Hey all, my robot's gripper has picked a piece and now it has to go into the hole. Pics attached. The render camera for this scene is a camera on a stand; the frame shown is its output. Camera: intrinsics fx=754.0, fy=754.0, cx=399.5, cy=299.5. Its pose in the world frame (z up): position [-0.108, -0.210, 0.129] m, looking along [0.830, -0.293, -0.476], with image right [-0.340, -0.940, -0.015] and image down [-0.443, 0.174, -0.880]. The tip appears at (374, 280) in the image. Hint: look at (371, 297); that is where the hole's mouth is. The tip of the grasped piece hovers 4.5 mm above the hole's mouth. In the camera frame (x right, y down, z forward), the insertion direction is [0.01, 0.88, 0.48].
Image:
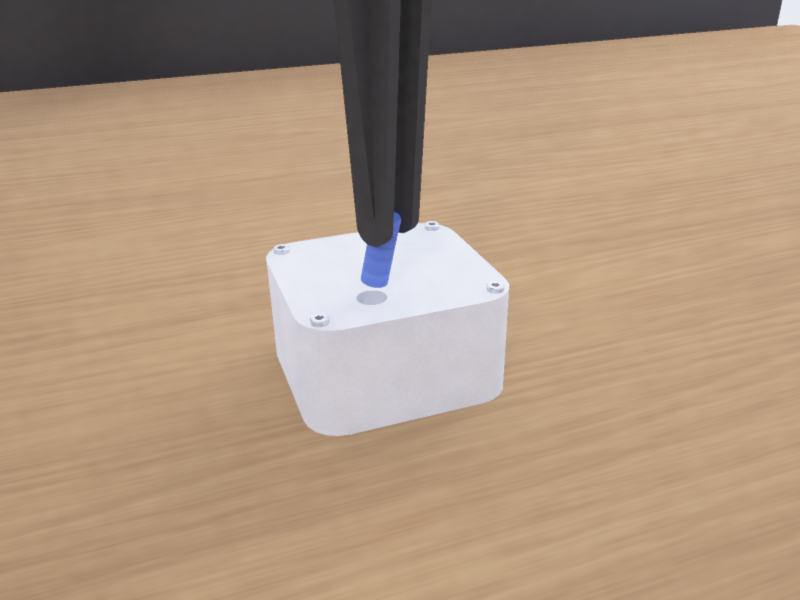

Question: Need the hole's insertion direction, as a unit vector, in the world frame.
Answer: [0.00, 0.00, -1.00]
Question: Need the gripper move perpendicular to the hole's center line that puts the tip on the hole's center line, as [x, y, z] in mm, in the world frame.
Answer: [-0.7, 1.1, 0.0]
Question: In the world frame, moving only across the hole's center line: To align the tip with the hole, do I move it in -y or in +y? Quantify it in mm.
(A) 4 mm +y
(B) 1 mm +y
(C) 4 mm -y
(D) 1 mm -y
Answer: B
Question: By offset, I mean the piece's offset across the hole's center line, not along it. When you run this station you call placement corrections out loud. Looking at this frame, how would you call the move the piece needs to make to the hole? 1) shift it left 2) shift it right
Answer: 1
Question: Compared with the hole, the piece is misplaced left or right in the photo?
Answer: Right
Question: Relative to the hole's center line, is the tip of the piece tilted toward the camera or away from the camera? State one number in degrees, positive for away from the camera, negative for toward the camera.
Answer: 3
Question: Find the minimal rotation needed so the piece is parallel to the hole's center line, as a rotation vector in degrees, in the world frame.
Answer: [-10, 7, 0]
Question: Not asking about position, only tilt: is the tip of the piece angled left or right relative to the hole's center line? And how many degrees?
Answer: left, 11 degrees
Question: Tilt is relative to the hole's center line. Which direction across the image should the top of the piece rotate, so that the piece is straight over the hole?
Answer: Left
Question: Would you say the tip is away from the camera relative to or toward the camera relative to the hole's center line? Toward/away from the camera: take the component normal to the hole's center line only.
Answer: away
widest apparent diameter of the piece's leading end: 28 px
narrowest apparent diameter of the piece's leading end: 14 px
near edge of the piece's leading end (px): (374, 287)
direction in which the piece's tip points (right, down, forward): [-0.18, 0.84, 0.51]
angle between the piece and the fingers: 12 degrees
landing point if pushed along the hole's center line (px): (374, 295)
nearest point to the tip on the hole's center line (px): (371, 282)
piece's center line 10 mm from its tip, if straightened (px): (373, 246)
